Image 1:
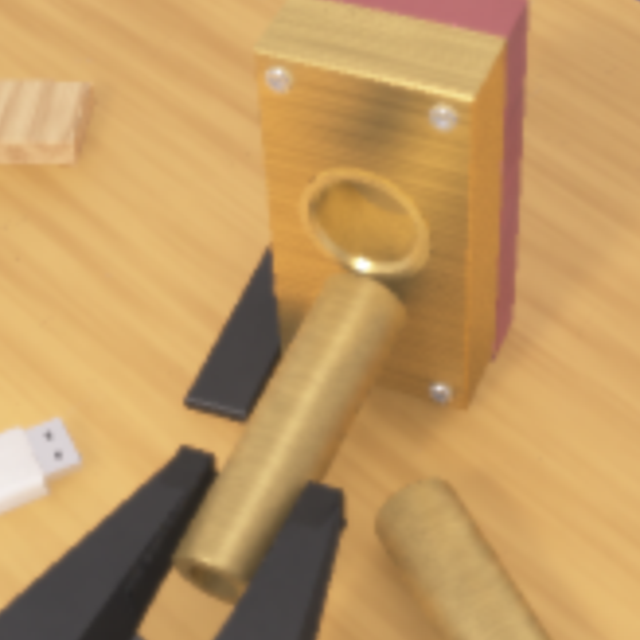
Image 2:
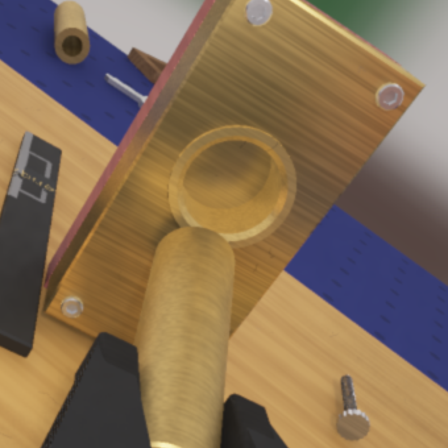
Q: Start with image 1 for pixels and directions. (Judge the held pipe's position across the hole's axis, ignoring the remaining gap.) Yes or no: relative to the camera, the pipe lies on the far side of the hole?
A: Yes

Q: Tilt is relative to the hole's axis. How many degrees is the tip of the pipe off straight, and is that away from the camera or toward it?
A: 10°, toward the camera

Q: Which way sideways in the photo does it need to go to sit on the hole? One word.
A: left

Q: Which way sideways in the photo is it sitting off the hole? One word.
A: right
